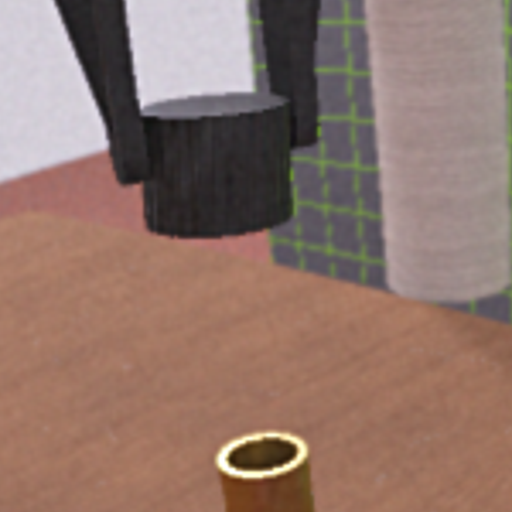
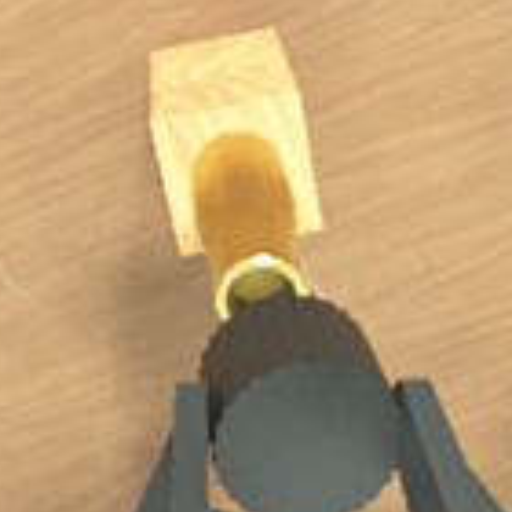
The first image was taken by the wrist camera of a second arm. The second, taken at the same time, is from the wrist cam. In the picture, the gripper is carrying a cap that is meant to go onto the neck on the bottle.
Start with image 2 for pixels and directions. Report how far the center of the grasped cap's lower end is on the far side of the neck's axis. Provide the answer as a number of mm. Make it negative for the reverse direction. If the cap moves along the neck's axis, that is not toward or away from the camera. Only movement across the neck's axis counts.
-7.1
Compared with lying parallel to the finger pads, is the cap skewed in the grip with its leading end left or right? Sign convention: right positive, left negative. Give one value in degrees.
-5
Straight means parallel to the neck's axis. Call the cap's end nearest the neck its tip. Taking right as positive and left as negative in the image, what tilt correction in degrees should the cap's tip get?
3°
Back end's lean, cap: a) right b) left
a
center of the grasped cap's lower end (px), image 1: [218, 218]
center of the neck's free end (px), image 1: [262, 454]
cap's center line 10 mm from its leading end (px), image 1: [214, 151]
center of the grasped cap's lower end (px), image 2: [285, 371]
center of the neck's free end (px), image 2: [261, 300]
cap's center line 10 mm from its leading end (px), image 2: [299, 414]
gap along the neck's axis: 35.2 mm
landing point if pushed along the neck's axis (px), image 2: [262, 256]
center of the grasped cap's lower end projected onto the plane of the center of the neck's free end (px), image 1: [247, 435]
